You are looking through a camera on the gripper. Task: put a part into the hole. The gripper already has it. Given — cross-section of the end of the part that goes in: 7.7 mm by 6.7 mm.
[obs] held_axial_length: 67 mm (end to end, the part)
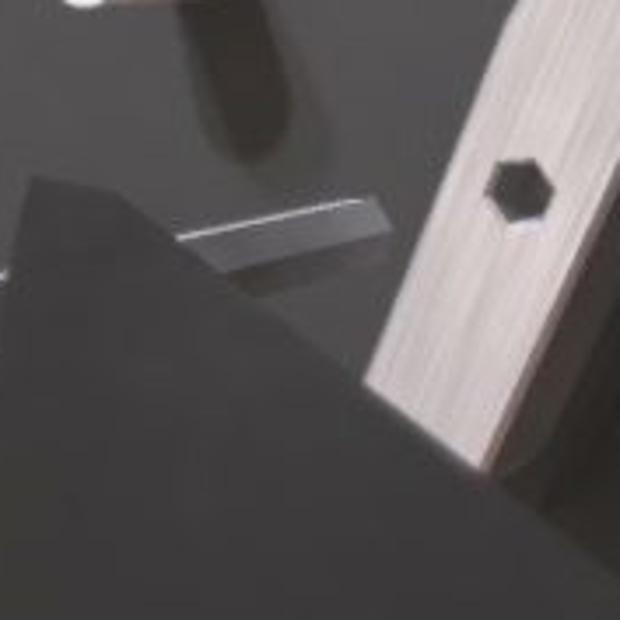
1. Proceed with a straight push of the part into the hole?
Yes. It's lined up and straight, so push it straight in.
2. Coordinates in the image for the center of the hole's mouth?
[519, 194]
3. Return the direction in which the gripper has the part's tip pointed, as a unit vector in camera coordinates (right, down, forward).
[0.71, -0.14, 0.69]
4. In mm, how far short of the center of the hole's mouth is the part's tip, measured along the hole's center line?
35 mm
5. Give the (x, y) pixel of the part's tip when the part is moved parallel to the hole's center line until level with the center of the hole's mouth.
[520, 192]
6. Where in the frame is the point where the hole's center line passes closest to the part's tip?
[362, 232]
